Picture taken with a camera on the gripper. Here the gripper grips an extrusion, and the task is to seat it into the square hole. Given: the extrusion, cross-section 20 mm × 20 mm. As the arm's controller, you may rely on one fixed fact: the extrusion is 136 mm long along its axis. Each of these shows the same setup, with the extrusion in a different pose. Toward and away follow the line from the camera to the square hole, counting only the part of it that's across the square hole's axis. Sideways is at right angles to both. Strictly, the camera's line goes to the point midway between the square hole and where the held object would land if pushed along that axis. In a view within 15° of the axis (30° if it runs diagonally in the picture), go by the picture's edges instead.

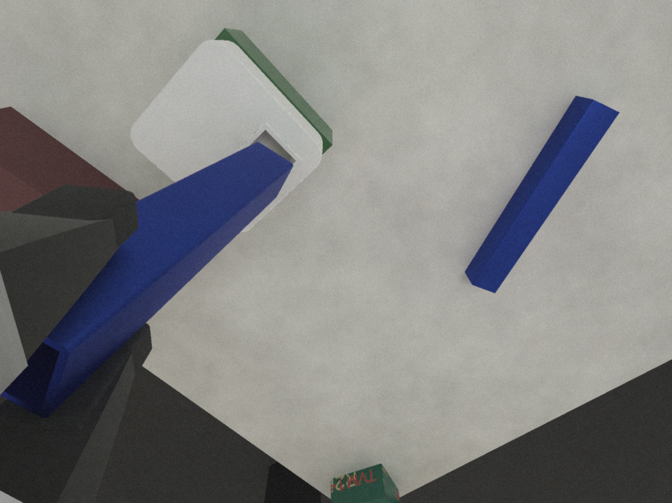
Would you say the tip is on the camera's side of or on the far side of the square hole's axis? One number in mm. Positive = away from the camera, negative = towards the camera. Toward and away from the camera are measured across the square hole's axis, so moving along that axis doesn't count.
1
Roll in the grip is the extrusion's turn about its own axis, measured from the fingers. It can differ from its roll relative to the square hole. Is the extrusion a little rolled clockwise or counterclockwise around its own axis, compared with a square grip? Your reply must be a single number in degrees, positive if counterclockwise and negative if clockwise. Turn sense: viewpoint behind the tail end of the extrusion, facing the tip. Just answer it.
-24
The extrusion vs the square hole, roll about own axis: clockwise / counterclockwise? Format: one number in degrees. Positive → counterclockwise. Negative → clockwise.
17
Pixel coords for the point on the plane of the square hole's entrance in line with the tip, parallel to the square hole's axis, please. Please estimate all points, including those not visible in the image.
(269, 163)
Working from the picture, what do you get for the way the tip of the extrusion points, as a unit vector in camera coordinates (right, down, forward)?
[0.17, -0.41, 0.90]
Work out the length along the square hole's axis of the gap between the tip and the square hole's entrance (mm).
12 mm

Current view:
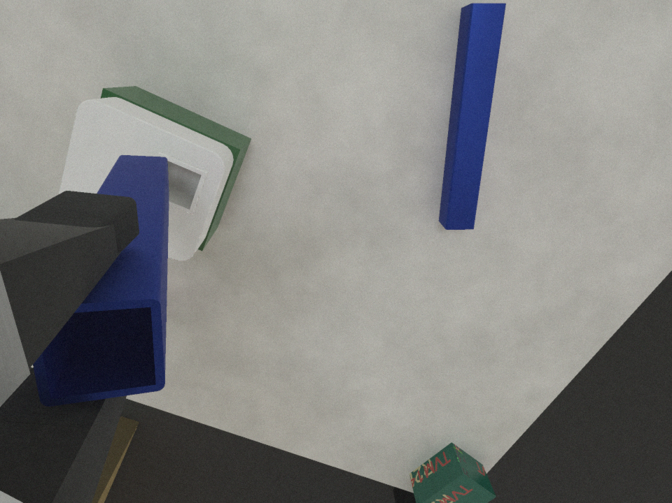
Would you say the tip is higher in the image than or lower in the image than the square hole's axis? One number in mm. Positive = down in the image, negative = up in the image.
-9
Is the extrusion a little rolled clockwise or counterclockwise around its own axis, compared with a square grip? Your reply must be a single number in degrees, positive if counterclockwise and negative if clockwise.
-1
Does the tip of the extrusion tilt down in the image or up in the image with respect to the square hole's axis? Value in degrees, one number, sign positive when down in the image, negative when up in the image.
0
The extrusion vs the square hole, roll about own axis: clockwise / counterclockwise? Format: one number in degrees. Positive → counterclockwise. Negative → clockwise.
19
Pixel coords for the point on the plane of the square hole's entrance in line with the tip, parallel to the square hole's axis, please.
(162, 167)
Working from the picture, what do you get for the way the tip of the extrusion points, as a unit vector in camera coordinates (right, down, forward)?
[-0.34, -0.38, 0.86]
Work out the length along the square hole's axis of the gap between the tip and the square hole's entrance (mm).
23 mm

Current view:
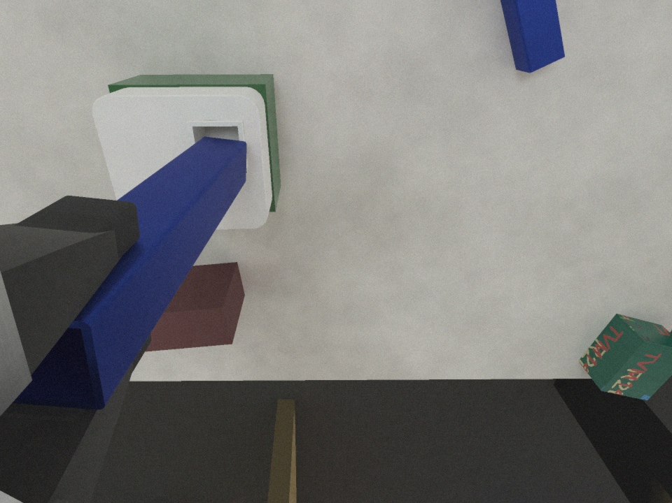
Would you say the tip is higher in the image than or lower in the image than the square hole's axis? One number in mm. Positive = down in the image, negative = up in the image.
4
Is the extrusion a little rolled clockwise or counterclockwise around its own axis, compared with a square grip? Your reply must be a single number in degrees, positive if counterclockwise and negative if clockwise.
0
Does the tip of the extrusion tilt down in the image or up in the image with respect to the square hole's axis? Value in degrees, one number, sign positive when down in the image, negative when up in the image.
3
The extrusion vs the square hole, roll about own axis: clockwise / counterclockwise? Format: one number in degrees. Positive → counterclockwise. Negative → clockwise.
-7
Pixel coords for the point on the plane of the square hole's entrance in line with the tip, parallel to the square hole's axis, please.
(226, 158)
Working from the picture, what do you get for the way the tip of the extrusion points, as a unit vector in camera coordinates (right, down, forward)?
[-0.01, -0.45, 0.89]
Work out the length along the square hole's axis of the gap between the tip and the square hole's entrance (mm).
4 mm

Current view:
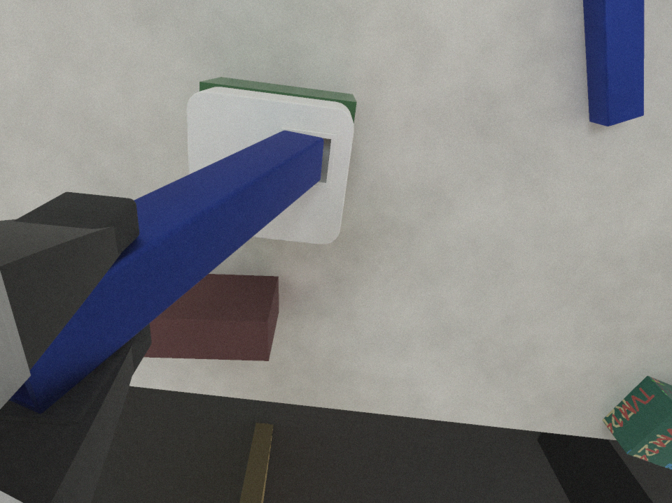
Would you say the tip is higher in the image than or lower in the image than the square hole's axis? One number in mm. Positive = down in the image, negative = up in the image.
-2
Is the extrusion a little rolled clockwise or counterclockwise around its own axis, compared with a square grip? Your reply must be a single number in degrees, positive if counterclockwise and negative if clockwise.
0
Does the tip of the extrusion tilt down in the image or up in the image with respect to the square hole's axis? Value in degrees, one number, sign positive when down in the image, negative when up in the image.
-2
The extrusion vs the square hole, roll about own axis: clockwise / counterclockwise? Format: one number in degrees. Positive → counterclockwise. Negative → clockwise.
0
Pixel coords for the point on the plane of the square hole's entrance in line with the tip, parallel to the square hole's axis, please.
(302, 154)
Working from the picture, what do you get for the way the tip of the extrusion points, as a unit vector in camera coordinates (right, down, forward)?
[0.33, -0.45, 0.83]
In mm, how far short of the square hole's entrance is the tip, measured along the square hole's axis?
Hard to tell when looking along the axis: about 0 to 13 mm. A look from the side would help.

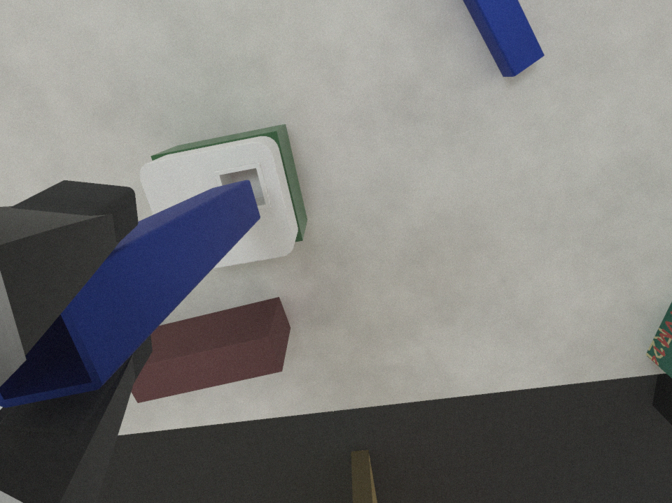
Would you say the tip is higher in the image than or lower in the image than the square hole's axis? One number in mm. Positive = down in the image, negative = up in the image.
0
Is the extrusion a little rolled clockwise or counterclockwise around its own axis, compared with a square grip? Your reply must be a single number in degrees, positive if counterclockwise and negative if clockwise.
20
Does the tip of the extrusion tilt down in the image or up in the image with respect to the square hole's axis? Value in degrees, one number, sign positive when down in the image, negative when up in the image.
6
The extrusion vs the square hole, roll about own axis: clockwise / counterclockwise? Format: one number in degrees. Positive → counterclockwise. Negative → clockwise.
2
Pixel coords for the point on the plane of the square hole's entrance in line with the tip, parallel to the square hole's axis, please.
(246, 190)
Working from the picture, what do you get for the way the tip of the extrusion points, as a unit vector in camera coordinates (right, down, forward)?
[0.02, -0.29, 0.96]
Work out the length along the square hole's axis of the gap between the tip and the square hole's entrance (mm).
26 mm

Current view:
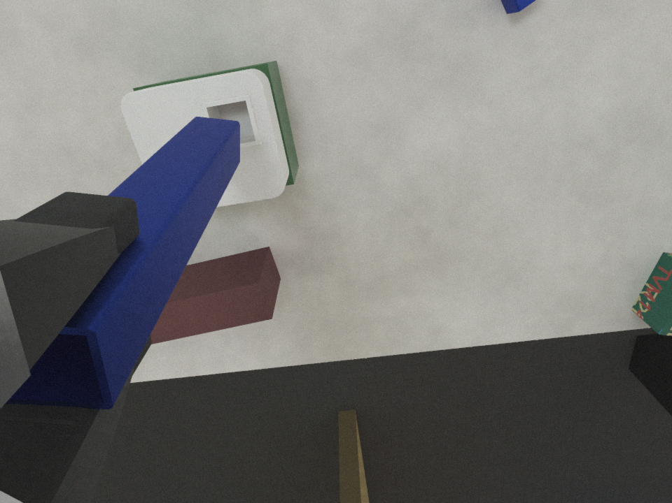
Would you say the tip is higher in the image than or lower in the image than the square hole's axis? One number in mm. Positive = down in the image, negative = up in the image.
2
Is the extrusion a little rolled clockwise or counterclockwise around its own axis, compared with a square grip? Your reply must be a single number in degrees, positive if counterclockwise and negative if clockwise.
0
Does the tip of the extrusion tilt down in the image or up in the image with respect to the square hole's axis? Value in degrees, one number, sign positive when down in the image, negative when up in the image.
-4
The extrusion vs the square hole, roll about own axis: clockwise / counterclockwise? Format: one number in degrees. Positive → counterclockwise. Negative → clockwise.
-16
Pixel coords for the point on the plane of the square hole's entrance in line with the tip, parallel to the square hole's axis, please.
(231, 128)
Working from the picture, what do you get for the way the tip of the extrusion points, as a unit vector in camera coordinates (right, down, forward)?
[-0.03, -0.52, 0.85]
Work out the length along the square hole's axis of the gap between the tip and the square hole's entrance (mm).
30 mm

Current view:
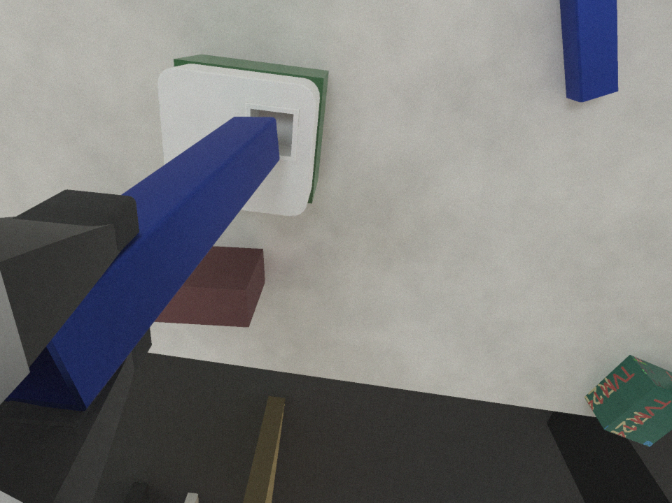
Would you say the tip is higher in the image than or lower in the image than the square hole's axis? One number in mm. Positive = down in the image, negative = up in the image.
0
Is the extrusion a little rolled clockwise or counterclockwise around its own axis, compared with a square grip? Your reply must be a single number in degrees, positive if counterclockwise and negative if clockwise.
7
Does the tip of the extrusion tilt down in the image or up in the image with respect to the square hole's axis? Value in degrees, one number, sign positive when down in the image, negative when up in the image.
-3
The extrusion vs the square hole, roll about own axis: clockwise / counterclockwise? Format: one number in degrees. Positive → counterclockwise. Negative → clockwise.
7
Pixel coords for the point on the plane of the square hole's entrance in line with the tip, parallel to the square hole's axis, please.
(262, 132)
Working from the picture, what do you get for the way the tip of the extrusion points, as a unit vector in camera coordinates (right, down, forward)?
[0.14, -0.52, 0.84]
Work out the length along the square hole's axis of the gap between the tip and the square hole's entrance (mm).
14 mm

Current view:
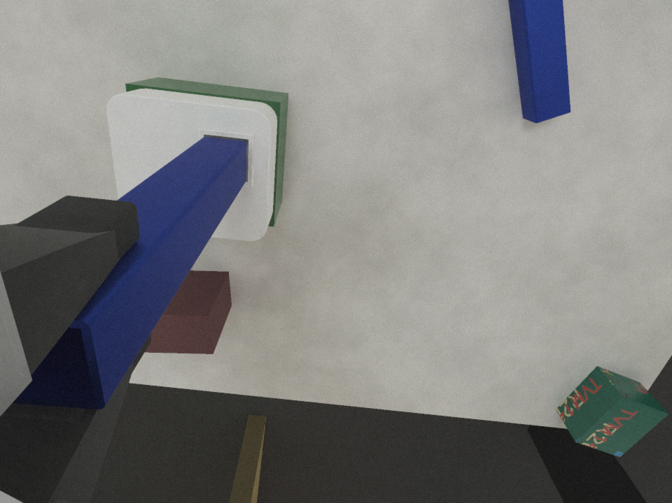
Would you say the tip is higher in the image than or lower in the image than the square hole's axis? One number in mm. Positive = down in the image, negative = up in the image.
0
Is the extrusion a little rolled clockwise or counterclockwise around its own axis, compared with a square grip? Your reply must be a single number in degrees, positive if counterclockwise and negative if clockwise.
0
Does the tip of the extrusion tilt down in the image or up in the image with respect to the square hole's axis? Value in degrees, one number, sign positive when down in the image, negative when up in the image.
0
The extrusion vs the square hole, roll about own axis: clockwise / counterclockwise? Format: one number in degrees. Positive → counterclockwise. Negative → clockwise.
0
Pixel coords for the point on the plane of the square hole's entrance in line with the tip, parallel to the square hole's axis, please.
(226, 158)
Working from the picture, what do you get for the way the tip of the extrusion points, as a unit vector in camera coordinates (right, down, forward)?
[-0.01, -0.45, 0.89]
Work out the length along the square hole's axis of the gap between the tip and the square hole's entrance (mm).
3 mm
